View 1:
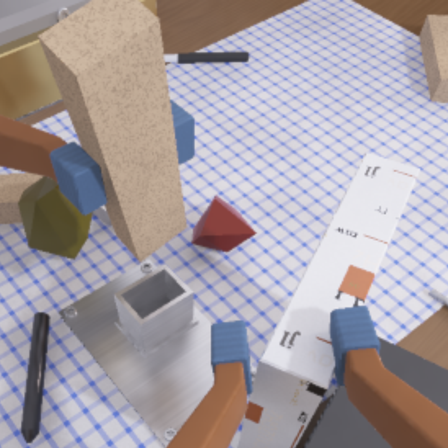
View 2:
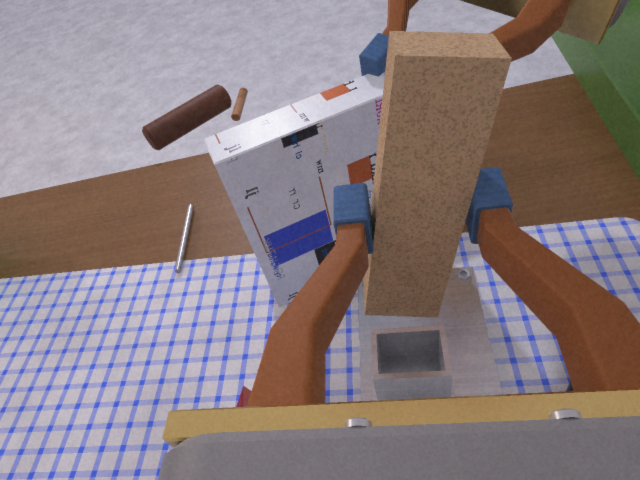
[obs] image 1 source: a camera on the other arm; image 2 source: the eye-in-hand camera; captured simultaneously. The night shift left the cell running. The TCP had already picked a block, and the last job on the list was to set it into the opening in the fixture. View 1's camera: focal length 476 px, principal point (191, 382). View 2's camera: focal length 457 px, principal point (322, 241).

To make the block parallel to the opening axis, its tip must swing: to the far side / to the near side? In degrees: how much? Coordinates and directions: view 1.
near side, 12 degrees
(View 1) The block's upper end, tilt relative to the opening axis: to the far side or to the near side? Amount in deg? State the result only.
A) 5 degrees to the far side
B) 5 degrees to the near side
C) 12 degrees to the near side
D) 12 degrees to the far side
C
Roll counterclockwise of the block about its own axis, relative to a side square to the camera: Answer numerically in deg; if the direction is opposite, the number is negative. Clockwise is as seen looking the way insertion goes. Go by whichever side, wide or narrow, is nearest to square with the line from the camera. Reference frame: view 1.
25
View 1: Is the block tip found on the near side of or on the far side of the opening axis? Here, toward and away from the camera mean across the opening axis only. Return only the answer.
far side
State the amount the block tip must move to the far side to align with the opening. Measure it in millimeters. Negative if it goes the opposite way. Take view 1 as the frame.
-0.7
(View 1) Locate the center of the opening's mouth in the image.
(153, 293)
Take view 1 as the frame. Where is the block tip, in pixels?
(151, 231)
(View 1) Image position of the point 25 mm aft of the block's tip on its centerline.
(141, 191)
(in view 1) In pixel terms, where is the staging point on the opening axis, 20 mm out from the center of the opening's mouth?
(150, 264)
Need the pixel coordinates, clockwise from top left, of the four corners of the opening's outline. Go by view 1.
(120, 295), (164, 268), (186, 291), (142, 319)
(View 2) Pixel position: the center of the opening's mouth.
(409, 351)
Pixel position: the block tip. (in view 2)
(399, 298)
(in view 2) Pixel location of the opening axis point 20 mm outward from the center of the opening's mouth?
(407, 326)
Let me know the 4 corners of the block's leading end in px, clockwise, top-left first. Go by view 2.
(363, 280), (430, 282), (437, 317), (364, 315)
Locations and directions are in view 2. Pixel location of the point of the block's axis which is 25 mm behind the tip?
(409, 243)
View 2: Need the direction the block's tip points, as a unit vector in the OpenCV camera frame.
[-0.01, 0.75, 0.66]
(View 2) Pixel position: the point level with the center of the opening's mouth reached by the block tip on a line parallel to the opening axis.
(404, 350)
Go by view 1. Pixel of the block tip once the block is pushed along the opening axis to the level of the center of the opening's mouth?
(157, 291)
